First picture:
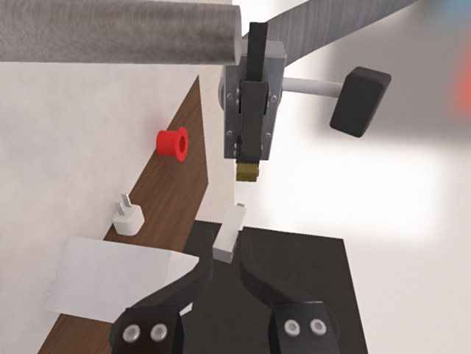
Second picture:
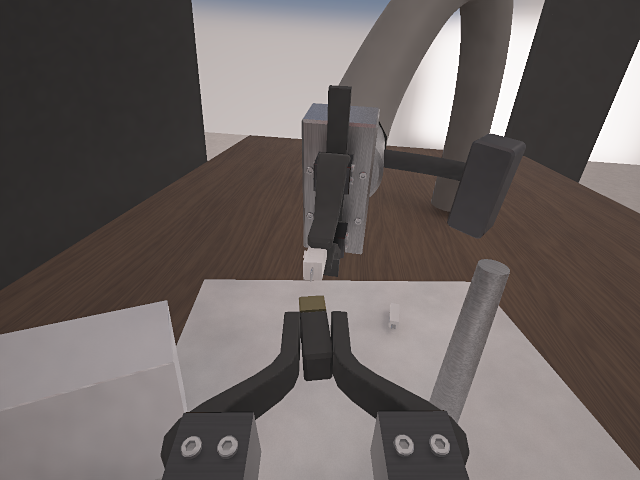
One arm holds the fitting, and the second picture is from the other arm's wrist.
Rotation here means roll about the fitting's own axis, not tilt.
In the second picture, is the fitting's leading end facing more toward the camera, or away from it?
toward

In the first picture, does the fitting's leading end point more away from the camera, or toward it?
away

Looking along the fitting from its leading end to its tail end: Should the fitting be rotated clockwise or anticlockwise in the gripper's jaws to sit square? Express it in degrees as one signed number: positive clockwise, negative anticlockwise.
3
